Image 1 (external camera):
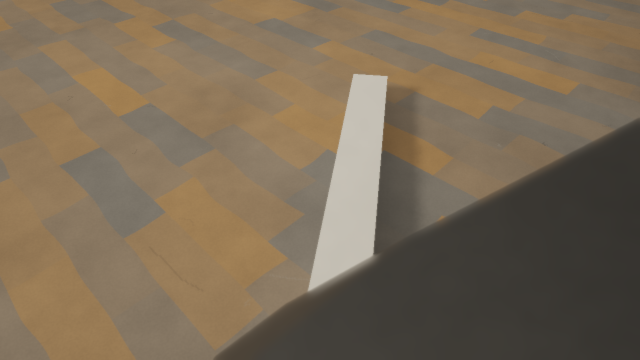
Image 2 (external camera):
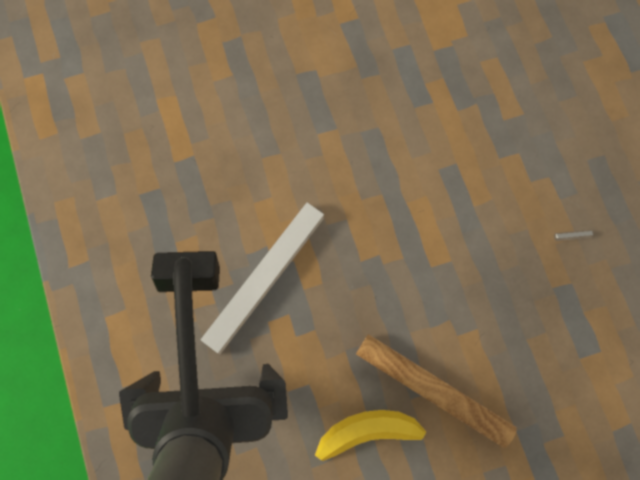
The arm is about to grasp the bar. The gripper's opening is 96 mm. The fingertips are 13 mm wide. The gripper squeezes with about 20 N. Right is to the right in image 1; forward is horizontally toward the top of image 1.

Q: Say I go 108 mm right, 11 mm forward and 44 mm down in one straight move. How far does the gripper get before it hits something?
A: About 95 mm
